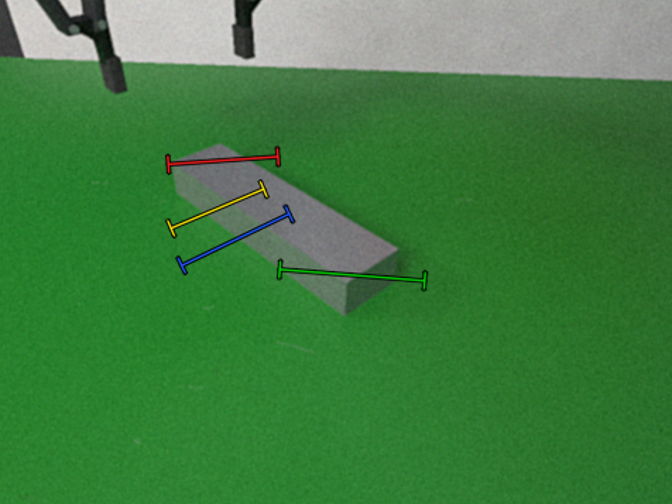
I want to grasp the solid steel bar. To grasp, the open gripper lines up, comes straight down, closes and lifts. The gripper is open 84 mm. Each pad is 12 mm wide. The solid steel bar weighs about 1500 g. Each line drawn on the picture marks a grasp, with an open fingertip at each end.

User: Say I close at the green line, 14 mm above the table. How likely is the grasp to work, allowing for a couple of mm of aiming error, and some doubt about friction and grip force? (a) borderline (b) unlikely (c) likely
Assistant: b
